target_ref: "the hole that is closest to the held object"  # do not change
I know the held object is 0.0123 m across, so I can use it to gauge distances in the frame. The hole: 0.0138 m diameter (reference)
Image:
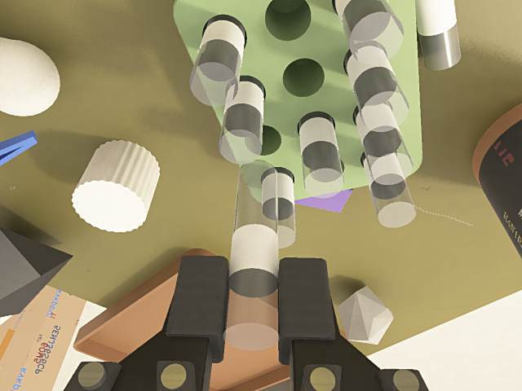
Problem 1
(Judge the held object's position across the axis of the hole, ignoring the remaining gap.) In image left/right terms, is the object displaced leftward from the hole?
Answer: Yes
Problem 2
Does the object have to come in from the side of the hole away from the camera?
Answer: No
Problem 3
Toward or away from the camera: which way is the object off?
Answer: Toward the camera
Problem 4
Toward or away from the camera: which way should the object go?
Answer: Away from the camera
